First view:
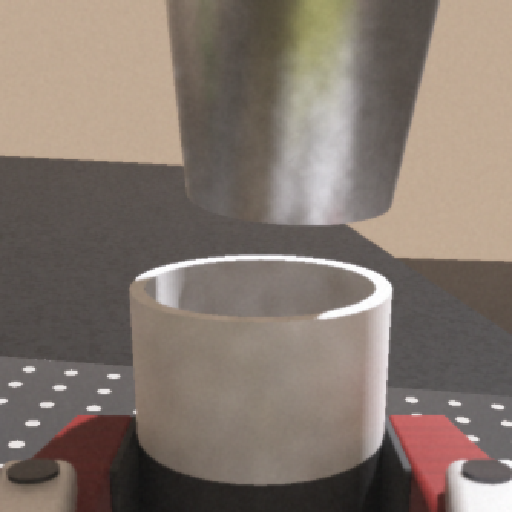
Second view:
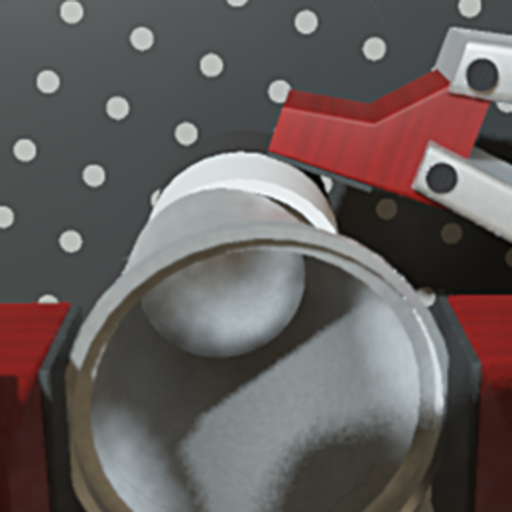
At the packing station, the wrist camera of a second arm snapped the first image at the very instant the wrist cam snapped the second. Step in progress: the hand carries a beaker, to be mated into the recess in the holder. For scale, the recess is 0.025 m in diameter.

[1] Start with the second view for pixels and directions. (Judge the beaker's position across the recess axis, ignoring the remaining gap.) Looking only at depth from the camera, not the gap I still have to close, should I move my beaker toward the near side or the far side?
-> Toward the far side.
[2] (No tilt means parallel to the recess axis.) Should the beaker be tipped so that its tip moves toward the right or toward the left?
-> Its tip should move toward the right.
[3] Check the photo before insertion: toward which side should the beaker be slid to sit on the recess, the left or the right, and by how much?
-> The right, 3 mm
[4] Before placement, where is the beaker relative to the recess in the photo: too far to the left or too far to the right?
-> It's too far to the left.
